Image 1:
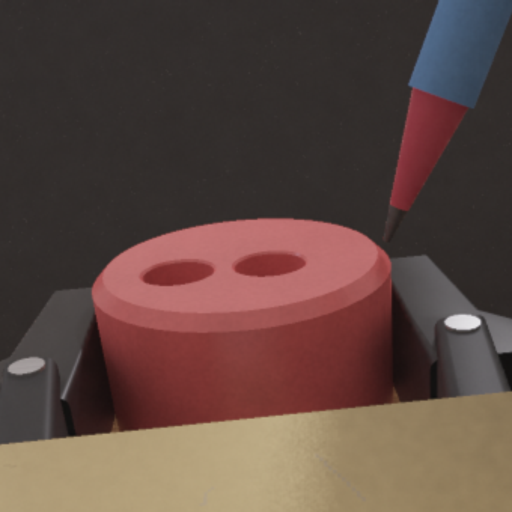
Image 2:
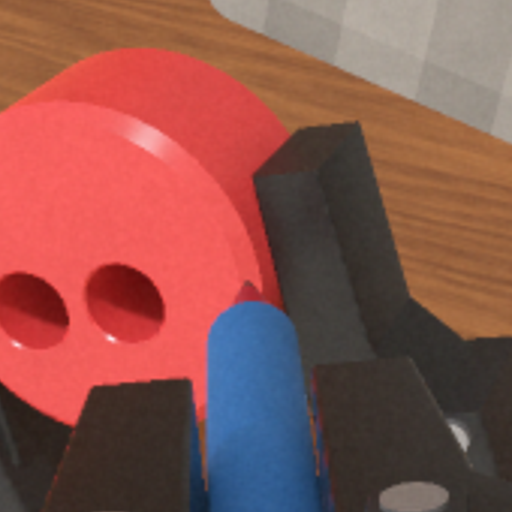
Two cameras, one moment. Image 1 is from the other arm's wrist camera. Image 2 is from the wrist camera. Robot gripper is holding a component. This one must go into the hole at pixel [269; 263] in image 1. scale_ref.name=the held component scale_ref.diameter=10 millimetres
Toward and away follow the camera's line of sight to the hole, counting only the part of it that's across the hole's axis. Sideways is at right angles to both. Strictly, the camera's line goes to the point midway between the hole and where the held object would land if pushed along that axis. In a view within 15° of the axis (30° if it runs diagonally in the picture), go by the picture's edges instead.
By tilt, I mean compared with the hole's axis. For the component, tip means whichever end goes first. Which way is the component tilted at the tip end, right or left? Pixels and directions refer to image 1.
Left

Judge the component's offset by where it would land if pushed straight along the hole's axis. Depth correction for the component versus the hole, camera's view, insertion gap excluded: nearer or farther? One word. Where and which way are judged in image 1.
nearer

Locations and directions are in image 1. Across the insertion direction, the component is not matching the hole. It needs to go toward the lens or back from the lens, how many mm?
Toward the lens, 4 mm.

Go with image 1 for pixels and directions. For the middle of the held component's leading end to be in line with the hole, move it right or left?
left

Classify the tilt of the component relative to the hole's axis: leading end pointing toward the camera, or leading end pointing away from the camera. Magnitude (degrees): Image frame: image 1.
toward, 4.9 deg

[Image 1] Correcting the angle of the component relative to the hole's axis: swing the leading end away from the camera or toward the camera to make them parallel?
away

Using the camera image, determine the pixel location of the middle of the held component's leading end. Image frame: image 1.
(386, 241)

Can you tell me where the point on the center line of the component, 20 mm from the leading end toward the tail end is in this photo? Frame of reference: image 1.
(434, 113)

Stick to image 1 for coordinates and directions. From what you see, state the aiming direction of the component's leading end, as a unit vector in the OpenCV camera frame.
[-0.32, 0.88, 0.35]

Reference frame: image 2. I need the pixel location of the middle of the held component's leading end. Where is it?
(248, 284)

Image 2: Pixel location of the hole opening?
(123, 305)

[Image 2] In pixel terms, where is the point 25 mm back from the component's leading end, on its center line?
(253, 353)

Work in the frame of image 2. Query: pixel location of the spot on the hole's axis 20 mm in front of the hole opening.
(53, 374)

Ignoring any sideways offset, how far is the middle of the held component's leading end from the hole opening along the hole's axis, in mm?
1 mm

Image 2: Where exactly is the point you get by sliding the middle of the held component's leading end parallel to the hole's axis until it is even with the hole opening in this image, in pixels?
(251, 280)

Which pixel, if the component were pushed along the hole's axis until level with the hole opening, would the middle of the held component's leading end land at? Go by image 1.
(386, 247)
